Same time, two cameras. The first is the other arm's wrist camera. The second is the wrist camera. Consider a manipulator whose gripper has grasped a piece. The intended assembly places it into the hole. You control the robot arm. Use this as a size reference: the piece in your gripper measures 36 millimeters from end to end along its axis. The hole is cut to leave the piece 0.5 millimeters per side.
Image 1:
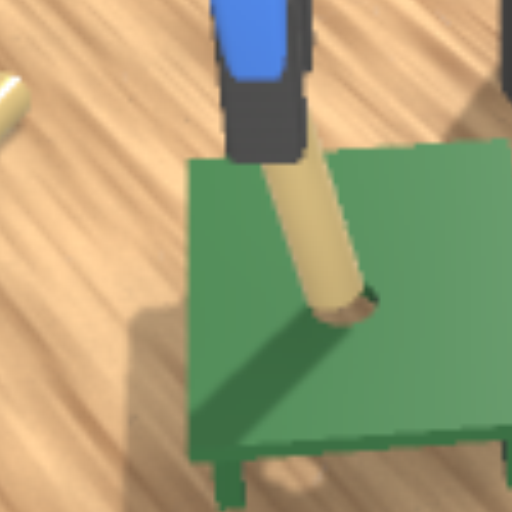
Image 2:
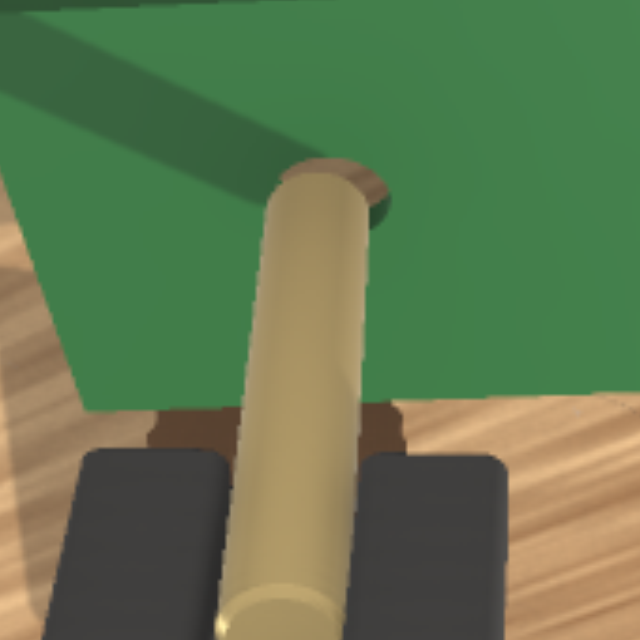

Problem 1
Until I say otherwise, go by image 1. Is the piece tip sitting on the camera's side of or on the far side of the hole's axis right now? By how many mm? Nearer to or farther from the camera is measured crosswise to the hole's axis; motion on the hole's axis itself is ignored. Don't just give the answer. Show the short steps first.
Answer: Image 1: tip at (335, 294), hole at (343, 302)
Image 2: tip at (318, 210), hole at (332, 197)
Let g be the gap along the axis, d the offset away from image 1's camera, and s the offset to the right in image 1
s ≈ -0.8 mm
In image 1 it looks 0.9 mm out along the axis: 0.75 g + 0.66 d = 0.9
In image 2 it looks -0.8 mm across the axis (right is positive): 0.97 d + 0.23 s = -0.8
Solving: g = 1.8 mm, d = -0.6 mm
=> camera's side, 0.6 mm
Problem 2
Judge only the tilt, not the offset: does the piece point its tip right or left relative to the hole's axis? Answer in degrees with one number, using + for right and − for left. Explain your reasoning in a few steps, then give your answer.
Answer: Tip at (335, 294)
10 mm back along its center line: (312, 222)
If it were straight, that would be at (330, 224)
The difference has a component of 17.9 px left
At about 9.32 px/mm, that's 17.9 / 9.32 = 1.9 mm
Its back end leans asin(1.9 / 10) = 11° that way, so its tip points right
=> 11
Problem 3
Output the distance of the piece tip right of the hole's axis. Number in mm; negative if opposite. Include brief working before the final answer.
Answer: Tip at (335, 294), hole at (343, 302)
Gap along the axis ≈ 1.8 mm
Pushed straight in, it lands at (336, 306)
Its miss has a component of 7.6 px left
Scale that way ≈ 9.02 px/mm
Offset = 7.6 / 9.02 = 0.8 mm
=> -0.8
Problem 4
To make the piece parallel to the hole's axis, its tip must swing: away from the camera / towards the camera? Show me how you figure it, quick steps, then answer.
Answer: Tip at (335, 294)
10 mm back along its center line: (312, 222)
If it were straight, that would be at (330, 224)
The difference has a component of 4.7 px away from the camera
At about 5.91 px/mm, that's 4.7 / 5.91 = 0.8 mm
Its back end leans asin(0.8 / 10) = 5° that way, so its tip points towards the camera
=> away
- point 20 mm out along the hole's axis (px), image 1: (333, 160)
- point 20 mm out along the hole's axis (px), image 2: (299, 449)
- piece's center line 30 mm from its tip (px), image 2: (289, 546)
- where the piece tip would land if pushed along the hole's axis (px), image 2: (321, 189)
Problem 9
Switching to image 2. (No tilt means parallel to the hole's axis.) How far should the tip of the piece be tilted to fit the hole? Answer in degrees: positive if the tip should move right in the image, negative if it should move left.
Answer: +2°
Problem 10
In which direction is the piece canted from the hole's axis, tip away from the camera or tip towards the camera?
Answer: away
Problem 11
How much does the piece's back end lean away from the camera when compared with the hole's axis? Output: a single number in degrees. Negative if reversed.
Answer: -12
